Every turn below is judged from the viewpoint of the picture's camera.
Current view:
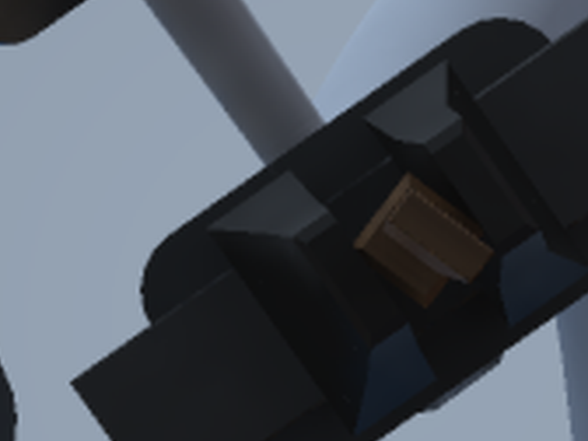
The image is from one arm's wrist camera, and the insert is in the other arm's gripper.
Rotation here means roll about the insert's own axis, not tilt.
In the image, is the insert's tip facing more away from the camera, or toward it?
toward
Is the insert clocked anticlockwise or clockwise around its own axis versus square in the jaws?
anticlockwise
